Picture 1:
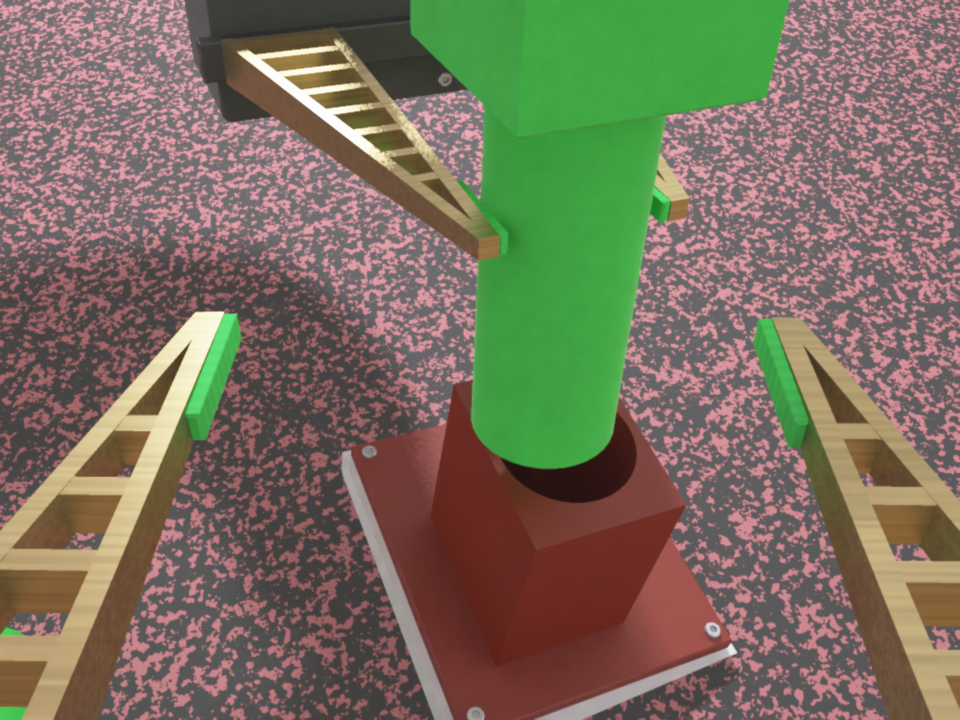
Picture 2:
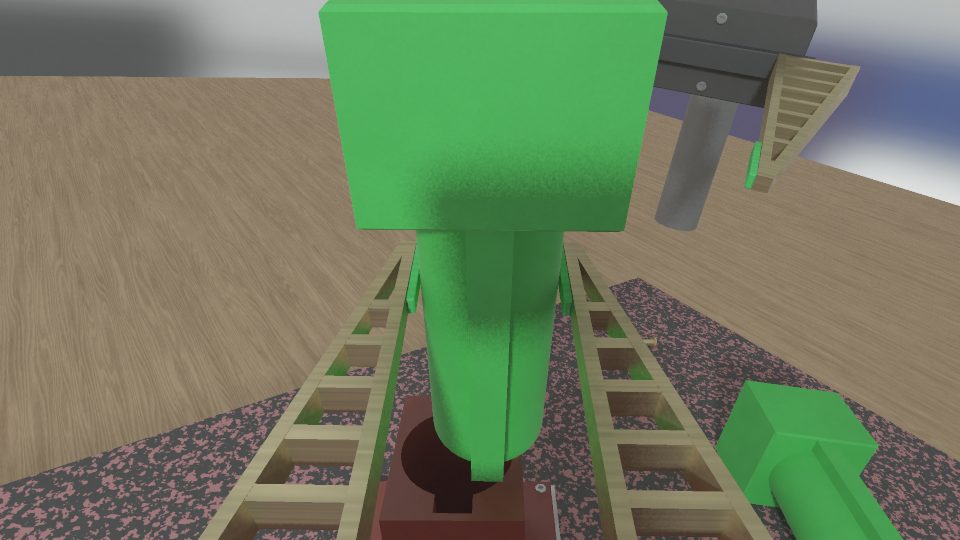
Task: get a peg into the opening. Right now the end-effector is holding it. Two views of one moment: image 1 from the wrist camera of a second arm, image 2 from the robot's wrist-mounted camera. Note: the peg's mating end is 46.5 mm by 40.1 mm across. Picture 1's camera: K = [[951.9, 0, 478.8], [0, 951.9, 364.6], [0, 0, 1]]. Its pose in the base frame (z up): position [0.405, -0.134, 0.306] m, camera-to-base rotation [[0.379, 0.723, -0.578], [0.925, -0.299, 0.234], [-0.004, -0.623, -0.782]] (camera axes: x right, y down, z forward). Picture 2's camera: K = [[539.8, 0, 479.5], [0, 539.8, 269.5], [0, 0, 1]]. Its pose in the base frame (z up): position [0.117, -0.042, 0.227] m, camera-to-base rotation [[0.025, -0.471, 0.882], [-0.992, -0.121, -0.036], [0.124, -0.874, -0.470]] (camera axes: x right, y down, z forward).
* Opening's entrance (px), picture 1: [566, 442]
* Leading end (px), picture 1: [542, 418]
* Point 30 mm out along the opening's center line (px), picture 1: [588, 377]
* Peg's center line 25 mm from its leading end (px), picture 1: [549, 347]
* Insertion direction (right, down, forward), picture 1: [-0.13, 0.66, 0.74]
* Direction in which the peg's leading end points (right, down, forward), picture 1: [-0.04, 0.78, 0.63]
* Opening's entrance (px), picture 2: [457, 449]
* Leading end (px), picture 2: [487, 414]
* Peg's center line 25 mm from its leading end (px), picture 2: [488, 369]
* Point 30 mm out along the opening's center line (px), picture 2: [453, 389]
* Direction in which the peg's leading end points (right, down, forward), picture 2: [0.00, 0.78, 0.63]
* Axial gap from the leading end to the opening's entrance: 17 mm
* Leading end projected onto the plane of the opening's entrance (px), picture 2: [488, 448]
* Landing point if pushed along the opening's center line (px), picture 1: [531, 454]
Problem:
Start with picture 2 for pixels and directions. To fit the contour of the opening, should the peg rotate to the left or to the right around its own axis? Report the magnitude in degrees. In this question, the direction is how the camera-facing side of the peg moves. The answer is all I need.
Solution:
0°
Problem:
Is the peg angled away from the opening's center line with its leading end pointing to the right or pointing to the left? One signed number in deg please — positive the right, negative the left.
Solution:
-1
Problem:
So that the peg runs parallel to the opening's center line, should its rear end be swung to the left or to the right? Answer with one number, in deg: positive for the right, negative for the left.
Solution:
-1
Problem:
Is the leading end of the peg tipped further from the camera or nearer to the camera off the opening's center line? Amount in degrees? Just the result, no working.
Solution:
11° further
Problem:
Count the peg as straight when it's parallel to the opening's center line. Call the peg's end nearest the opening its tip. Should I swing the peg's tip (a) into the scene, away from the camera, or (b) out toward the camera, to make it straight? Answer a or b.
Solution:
b
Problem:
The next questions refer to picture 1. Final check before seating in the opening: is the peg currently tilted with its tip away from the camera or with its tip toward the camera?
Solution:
It is tilted with its tip 7° toward the camera.
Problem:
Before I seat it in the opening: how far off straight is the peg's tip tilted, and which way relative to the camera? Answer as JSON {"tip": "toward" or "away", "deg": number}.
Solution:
{"tip": "toward", "deg": 7}
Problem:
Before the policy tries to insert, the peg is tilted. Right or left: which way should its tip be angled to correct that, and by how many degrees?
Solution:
Left, 8 degrees
